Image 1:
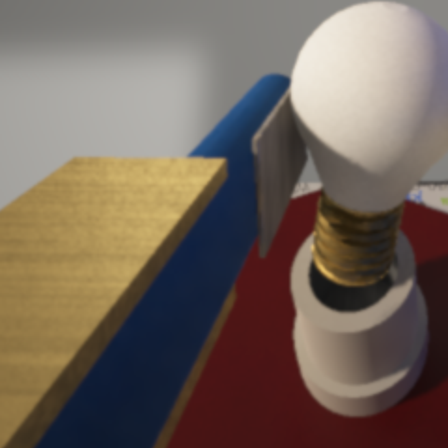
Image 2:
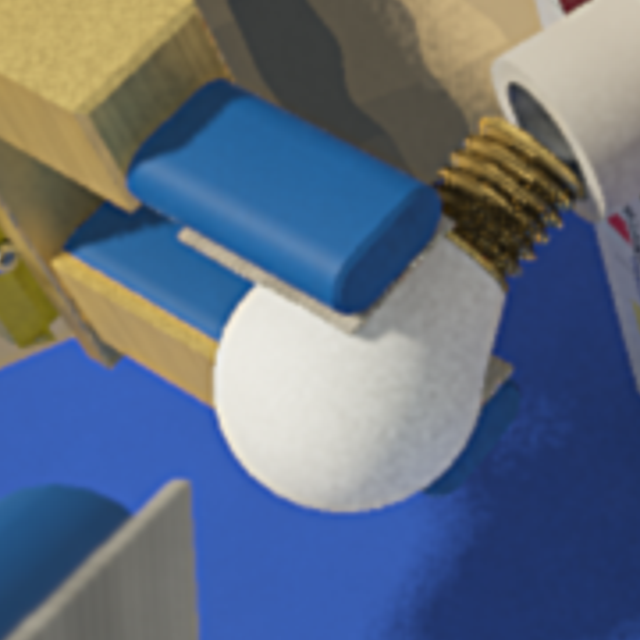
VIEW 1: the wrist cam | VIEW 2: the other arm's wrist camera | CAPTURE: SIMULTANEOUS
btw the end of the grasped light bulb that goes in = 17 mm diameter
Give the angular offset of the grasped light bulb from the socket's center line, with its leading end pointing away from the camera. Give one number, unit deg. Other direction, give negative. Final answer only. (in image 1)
-10
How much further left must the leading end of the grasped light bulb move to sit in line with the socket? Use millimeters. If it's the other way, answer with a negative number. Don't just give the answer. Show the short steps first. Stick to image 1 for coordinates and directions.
Leading end at (352, 254), socket at (353, 266)
Gap along the axis ≈ 2.5 mm
Pushed straight in, it lands at (353, 262)
Its miss has a component of 0.9 px right
Scale that way ≈ 4.98 px/mm
Offset = 0.9 / 4.98 = 0.2 mm
Answer: 0.2
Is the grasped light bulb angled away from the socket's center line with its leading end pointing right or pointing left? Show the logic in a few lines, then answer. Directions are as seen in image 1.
Leading end at (352, 254)
50 mm back along its center line: (392, 23)
If it were straight, that would be at (322, 46)
The difference has a component of 76.7 px right
At about 5.95 px/mm, that's 76.7 / 5.95 = 12.9 mm
Its back end leans asin(12.9 / 50) = 15° that way, so its leading end points left
Answer: left
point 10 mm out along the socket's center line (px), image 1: (348, 233)
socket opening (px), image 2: (547, 141)
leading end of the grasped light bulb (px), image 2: (535, 155)
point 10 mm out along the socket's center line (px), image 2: (483, 182)
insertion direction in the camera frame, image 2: [0.77, -0.52, 0.37]
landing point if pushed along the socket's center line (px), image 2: (551, 145)
